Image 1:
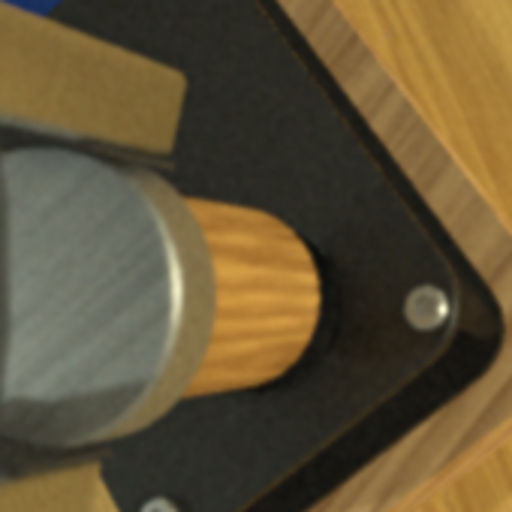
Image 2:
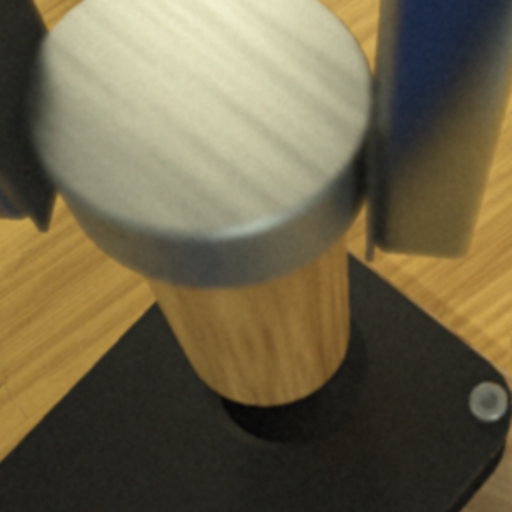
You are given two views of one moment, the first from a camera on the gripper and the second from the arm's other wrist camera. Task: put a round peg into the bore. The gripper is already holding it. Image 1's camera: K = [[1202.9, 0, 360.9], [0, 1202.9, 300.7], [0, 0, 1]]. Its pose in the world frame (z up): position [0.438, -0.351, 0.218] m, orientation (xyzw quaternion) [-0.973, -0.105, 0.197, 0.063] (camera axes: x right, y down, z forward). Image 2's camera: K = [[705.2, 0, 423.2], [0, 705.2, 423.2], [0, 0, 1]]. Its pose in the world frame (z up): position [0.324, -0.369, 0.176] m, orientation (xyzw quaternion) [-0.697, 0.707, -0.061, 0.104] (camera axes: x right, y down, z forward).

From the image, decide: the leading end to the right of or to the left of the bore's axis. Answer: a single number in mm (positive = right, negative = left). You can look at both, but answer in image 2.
-0.3
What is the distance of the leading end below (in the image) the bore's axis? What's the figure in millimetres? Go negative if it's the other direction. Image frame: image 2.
-2.2
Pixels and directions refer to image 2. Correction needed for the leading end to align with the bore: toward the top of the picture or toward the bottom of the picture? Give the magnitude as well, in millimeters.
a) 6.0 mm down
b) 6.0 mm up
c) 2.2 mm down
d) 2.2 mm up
c
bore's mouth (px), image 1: (256, 307)
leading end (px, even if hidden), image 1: (241, 297)
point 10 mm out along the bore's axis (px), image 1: (222, 295)
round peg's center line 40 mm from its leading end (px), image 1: (78, 296)
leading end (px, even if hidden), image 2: (269, 335)
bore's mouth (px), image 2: (286, 368)
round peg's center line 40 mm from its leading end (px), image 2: (218, 144)
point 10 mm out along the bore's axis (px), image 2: (268, 347)
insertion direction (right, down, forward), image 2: [0.06, 0.23, 0.97]
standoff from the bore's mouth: 8.8 mm
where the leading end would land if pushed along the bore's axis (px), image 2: (284, 355)
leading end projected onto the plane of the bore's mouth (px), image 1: (270, 308)
